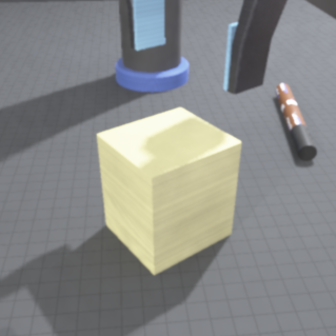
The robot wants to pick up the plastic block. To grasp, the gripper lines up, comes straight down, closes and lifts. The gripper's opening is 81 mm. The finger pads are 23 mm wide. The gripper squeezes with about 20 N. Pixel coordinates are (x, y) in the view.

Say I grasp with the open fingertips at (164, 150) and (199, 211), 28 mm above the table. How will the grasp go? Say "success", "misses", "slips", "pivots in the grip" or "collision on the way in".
collision on the way in
